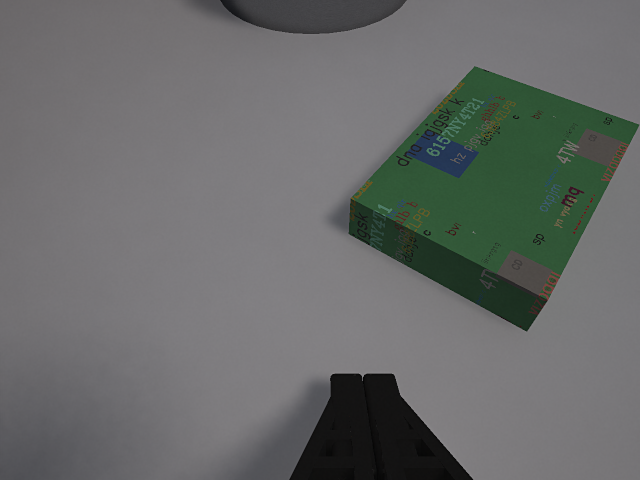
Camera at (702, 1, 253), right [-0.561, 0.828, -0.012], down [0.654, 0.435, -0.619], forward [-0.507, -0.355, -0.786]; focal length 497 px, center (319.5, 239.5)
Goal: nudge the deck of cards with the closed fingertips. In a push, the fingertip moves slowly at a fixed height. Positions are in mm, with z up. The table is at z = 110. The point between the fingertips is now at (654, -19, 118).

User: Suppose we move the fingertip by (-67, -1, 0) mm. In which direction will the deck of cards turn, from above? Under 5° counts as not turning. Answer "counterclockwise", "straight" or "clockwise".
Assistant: straight

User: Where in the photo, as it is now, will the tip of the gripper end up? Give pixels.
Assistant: (461, 236)
